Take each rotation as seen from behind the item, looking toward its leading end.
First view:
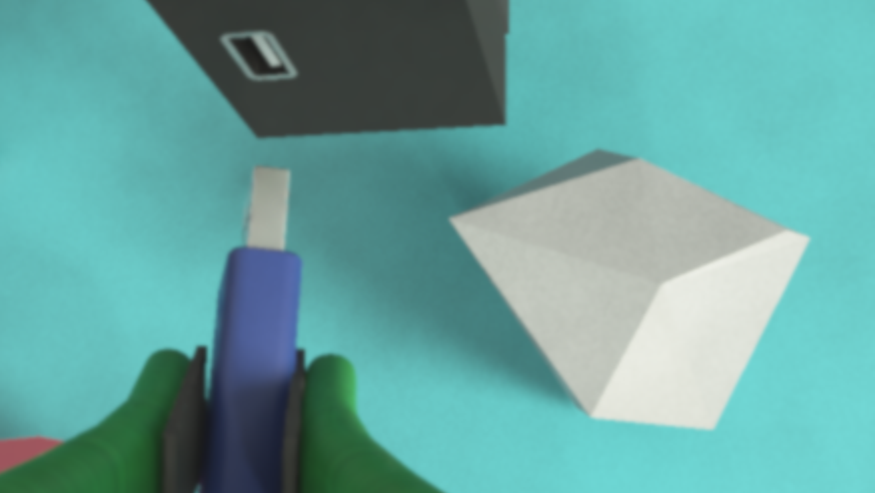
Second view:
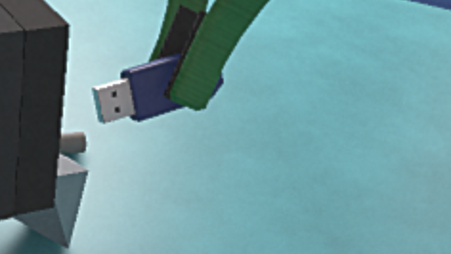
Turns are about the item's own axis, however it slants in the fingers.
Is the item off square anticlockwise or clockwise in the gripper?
Clockwise
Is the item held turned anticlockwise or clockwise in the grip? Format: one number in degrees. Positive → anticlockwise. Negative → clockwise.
-9
